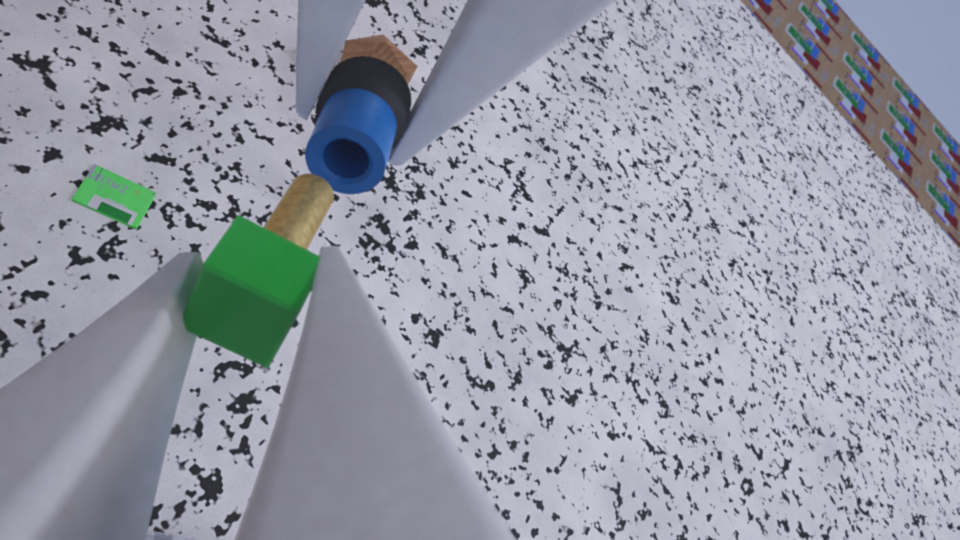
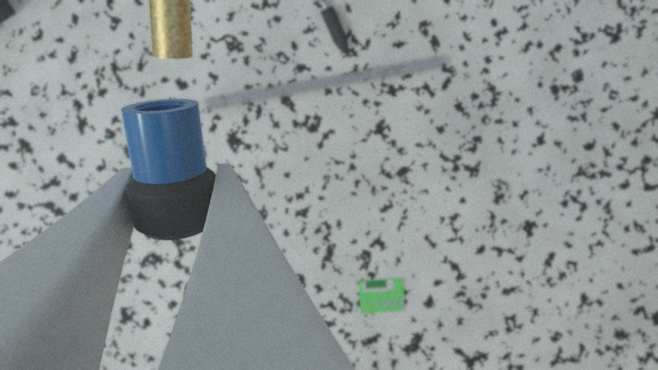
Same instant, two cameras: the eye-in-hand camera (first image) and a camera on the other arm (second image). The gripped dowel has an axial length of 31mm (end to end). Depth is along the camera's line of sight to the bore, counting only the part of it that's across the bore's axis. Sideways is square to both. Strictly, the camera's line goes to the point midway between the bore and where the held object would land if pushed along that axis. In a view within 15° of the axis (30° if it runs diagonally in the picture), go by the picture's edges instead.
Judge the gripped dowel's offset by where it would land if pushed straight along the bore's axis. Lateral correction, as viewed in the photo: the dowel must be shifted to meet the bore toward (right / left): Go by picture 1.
Right
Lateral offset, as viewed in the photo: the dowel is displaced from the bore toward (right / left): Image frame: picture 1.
Left
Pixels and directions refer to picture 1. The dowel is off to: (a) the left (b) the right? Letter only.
a
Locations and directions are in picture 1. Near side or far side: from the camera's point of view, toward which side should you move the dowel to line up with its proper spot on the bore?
Near side
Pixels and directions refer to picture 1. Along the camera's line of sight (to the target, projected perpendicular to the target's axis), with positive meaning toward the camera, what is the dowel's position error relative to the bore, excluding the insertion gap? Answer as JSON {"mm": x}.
{"mm": -2}
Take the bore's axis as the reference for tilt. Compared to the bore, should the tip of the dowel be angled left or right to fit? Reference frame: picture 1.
Left.
